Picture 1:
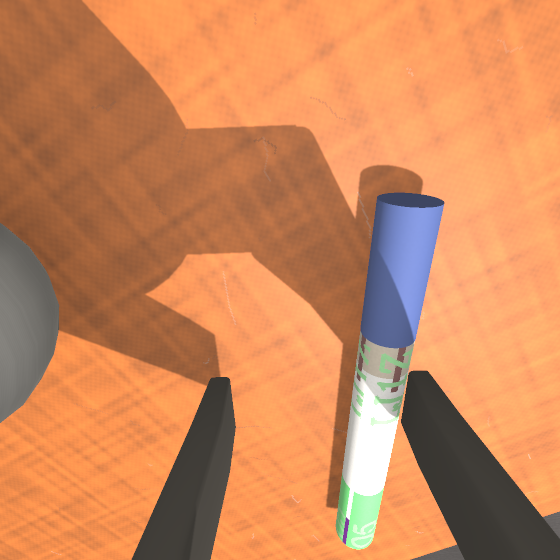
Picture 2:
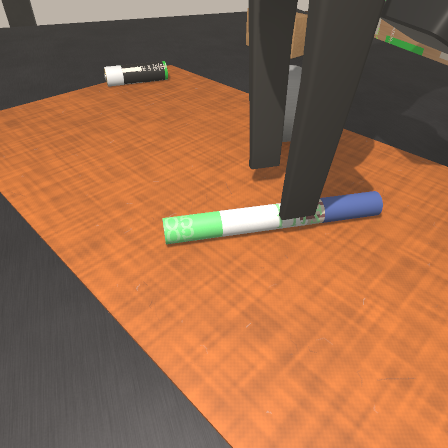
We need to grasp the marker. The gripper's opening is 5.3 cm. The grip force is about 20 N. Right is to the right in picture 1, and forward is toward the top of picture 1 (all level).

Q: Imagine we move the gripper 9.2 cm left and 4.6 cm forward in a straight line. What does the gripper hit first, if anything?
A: The marker
